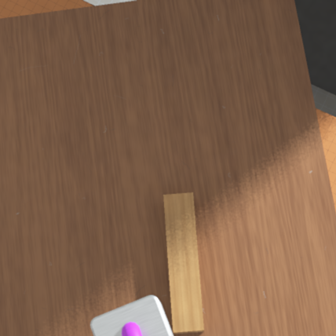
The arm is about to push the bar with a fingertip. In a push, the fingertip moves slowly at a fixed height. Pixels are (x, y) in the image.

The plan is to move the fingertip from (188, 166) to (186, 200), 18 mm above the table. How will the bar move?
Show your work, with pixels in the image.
In the image, it goes mostly down.
The center of mass is at (183, 262).
The push's line passes through the center of mass.
Pushing down, through the center of mass, slides it with almost no turn.
Answer: It slides along with almost no turn.
